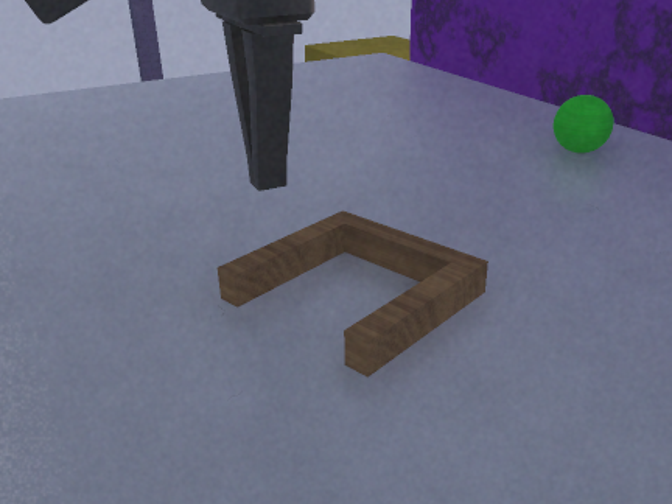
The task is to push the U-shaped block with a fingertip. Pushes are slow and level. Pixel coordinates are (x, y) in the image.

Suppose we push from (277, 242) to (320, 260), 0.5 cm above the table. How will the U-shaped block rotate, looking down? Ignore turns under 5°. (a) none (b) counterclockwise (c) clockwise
a
